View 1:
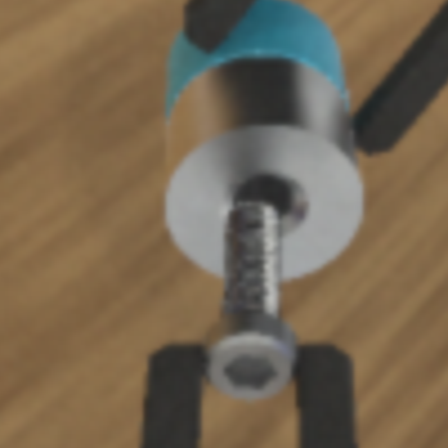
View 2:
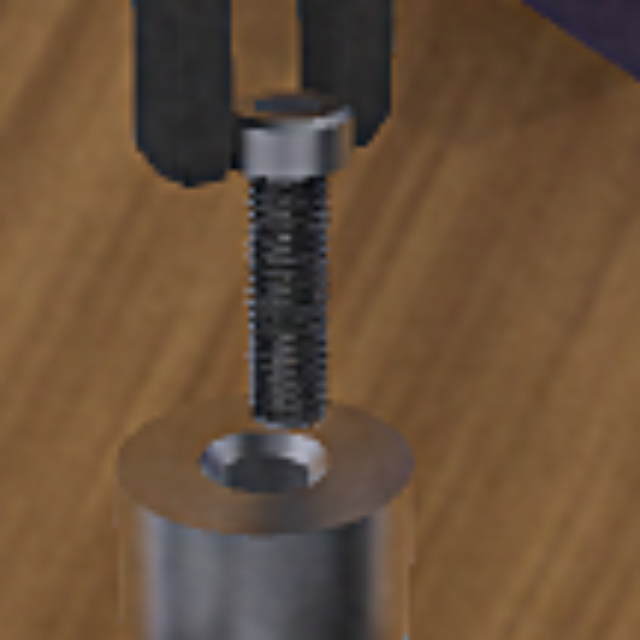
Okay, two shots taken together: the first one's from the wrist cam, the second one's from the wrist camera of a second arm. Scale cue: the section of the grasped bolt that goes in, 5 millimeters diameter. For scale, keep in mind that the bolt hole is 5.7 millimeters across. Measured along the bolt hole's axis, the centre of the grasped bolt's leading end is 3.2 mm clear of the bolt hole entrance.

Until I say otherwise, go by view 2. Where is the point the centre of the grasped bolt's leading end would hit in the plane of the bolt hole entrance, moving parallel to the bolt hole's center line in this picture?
(287,459)

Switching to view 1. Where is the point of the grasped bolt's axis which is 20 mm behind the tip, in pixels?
(250,371)

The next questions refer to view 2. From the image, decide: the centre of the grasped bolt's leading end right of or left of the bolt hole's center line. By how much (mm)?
Right, 1.4 mm

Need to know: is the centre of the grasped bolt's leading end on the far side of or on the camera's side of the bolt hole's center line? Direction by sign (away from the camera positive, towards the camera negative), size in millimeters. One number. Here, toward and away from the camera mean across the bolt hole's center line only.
0.2

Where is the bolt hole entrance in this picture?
(264,460)

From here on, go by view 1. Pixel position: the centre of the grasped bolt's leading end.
(252,220)

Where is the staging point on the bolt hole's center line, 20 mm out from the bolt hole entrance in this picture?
(274,343)

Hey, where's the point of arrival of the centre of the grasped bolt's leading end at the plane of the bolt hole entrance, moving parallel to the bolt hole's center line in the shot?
(251,200)

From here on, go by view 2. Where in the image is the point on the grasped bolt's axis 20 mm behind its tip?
(287,105)

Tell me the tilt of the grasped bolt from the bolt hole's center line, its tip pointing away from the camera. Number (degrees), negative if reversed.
-4

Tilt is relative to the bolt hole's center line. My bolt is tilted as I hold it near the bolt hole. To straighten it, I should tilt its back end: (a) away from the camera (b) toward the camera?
b

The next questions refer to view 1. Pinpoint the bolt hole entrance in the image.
(264,206)

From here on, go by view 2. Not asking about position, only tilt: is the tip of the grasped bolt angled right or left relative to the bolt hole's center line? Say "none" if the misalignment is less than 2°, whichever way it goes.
none

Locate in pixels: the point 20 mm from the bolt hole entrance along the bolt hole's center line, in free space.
(263,165)

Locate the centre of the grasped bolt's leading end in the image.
(288,414)
